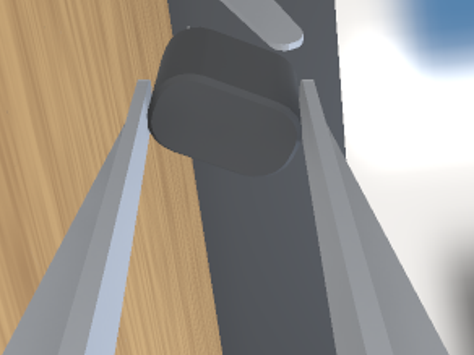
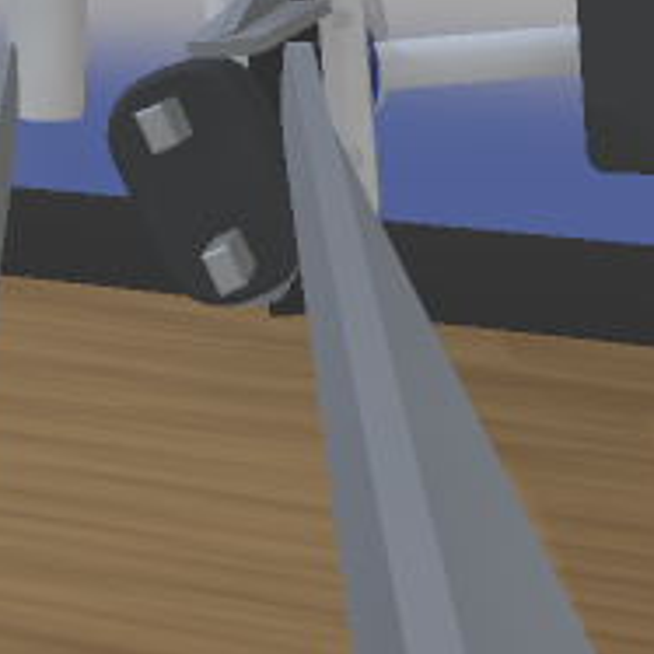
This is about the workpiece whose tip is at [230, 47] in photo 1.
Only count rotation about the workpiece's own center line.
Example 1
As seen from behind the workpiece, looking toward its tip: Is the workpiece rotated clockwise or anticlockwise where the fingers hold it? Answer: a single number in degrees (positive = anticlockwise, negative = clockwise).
-21
